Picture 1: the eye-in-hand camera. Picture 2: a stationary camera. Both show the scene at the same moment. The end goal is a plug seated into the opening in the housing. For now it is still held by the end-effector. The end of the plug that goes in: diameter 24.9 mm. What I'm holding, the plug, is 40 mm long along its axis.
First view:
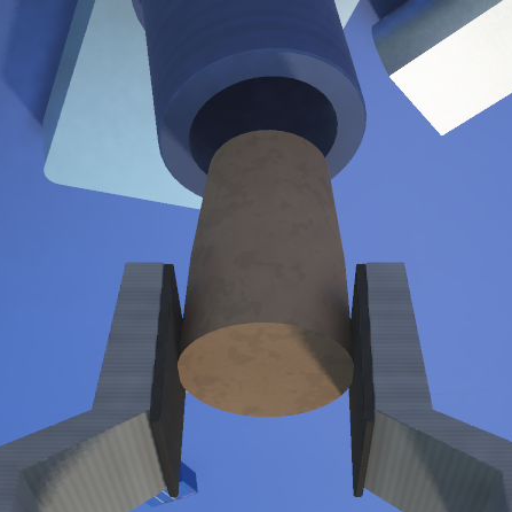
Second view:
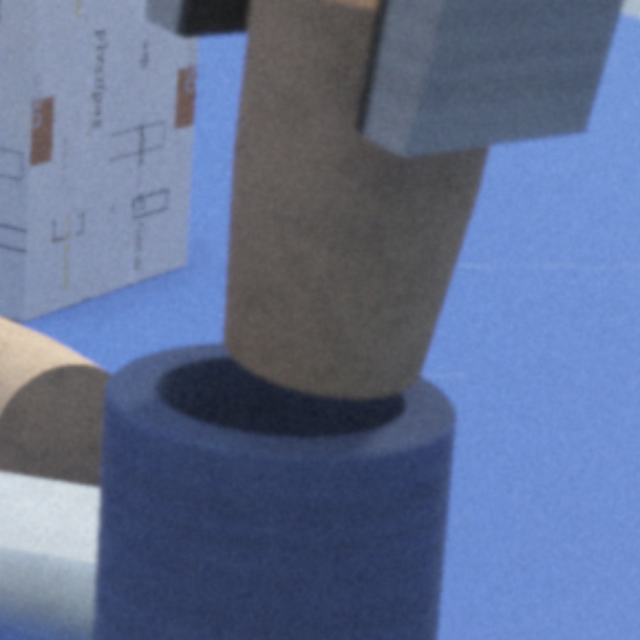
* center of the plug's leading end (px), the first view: x=269, y=175
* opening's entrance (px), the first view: x=263, y=136
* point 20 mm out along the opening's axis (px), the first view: x=282, y=225
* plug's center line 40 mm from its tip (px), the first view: x=266, y=371
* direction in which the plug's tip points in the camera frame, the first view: [0.00, -0.83, 0.56]
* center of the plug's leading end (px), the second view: x=322, y=351
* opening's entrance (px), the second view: x=280, y=394
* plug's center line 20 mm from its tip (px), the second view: x=355, y=171
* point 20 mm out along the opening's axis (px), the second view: x=293, y=203
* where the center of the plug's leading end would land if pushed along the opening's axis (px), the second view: x=320, y=385
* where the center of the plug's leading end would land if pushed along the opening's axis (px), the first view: x=265, y=159
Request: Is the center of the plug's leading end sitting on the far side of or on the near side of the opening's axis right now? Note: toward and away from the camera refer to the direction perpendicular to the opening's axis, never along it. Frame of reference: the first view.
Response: far side
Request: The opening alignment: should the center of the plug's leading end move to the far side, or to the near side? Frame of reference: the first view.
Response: near side
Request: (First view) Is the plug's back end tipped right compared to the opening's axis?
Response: no
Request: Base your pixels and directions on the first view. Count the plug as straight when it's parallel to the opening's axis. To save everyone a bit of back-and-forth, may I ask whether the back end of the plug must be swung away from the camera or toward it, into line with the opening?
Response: Away
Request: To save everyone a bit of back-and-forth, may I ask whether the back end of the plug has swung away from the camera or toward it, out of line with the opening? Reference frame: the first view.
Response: Toward
